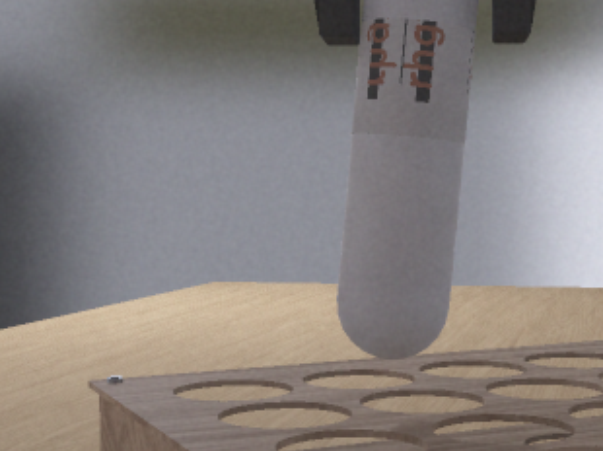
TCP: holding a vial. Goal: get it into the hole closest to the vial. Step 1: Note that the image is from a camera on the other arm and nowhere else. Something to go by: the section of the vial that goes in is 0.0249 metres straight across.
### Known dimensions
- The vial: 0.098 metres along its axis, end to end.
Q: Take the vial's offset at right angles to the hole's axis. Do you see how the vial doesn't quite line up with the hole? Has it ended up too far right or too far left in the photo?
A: It's ended up too far left.

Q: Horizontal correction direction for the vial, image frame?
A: right

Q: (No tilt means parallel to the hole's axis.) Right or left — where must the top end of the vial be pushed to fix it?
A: It must be pushed to the left.

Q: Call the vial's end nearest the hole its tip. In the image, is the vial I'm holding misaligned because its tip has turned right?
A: No

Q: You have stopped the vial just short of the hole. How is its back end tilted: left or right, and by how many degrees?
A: Right, 5.5°
